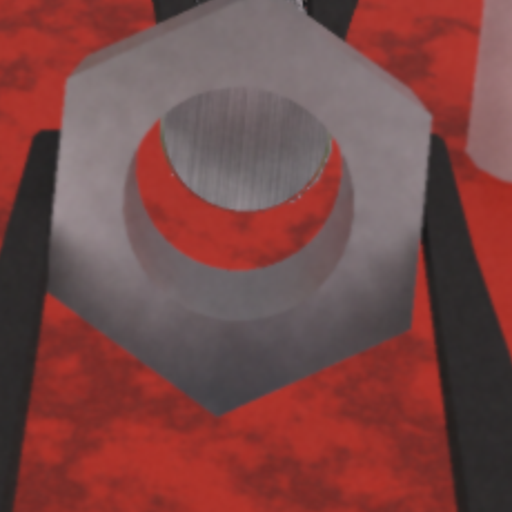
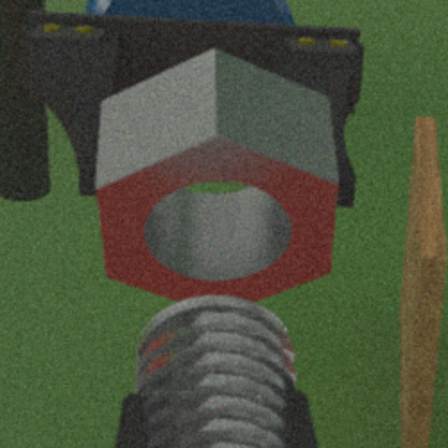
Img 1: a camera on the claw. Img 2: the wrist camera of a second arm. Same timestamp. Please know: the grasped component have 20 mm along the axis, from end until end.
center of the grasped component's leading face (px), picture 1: (238, 166)
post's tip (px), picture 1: (245, 130)
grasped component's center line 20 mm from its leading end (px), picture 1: (238, 202)
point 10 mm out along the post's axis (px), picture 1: (245, 151)
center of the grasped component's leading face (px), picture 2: (217, 233)
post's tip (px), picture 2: (214, 346)
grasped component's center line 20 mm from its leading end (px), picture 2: (216, 147)
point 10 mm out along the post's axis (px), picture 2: (213, 299)
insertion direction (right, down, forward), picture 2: [0.02, 0.64, -0.77]
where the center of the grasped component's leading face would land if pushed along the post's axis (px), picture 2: (220, 338)
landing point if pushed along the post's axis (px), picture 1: (240, 116)
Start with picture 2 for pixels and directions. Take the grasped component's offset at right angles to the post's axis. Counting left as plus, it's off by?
-0.9 mm
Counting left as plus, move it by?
0.9 mm
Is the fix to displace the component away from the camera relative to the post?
Yes
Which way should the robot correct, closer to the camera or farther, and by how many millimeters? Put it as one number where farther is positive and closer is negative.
+1.8 mm
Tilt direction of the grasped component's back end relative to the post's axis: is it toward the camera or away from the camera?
toward
